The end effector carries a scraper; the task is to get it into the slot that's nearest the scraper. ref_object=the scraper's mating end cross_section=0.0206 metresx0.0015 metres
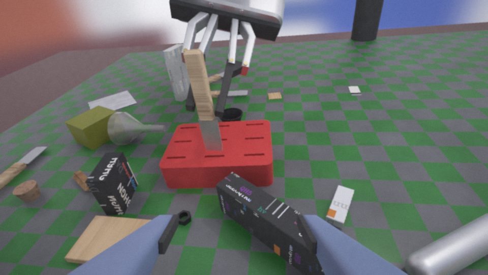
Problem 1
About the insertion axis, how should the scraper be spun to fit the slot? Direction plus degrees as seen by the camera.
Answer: CCW 10°
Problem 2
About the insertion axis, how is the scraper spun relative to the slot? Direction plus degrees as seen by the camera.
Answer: CW 10°
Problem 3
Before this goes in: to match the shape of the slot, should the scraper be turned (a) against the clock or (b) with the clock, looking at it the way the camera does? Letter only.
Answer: a
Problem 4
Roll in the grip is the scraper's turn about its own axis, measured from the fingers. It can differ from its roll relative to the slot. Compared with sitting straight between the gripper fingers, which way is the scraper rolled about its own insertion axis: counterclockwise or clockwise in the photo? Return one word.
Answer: clockwise
